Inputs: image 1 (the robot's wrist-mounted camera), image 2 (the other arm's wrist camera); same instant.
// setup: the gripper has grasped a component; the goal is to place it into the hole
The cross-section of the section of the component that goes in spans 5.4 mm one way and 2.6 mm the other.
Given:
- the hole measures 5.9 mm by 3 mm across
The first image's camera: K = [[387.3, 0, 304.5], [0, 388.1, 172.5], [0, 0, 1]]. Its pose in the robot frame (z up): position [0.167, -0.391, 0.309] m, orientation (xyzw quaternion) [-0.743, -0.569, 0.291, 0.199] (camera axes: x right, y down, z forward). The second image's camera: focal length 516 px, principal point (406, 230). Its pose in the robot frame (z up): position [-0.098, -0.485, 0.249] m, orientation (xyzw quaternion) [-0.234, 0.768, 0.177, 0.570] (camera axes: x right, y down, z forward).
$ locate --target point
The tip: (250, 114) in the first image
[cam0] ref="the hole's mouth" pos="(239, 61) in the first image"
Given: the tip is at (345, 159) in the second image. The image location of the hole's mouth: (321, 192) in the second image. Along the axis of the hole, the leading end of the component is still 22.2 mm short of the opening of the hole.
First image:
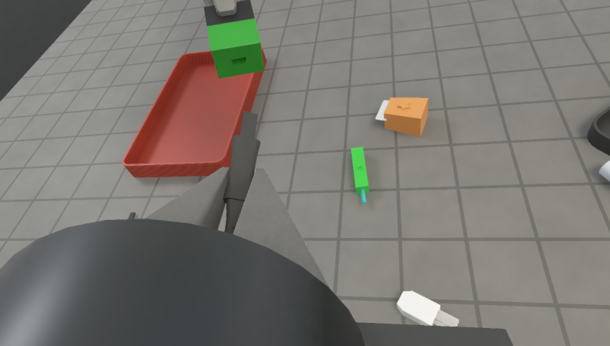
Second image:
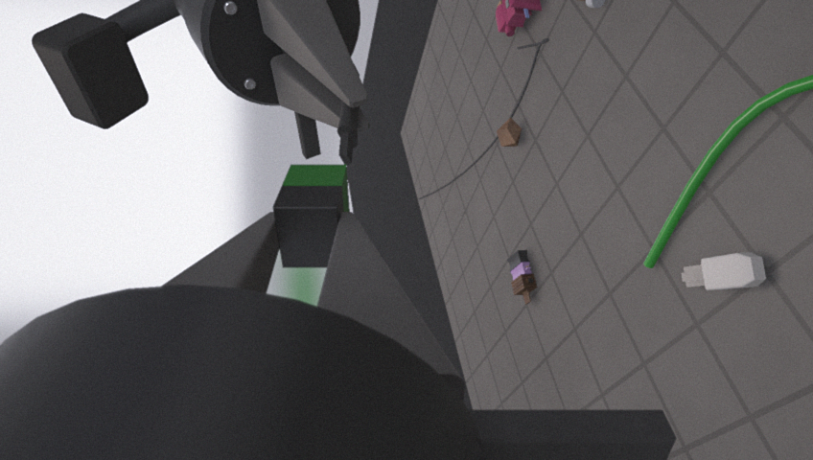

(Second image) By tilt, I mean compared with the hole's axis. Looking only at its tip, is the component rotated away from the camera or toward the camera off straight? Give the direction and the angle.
Away from the camera, 15°

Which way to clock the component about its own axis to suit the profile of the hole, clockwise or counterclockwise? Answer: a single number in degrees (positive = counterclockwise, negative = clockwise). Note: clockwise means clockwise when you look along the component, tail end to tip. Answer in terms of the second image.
19

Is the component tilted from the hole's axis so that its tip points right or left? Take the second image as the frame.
Right

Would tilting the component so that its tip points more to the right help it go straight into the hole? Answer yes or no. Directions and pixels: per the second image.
no
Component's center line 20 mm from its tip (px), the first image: (243, 160)
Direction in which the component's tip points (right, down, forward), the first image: [0.04, -0.87, 0.49]
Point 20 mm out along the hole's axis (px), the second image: (330, 162)
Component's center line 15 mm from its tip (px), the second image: (348, 131)
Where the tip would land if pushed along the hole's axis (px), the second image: (338, 192)
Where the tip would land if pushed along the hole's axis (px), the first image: (241, 69)

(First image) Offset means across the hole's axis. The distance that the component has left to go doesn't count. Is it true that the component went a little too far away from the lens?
Yes
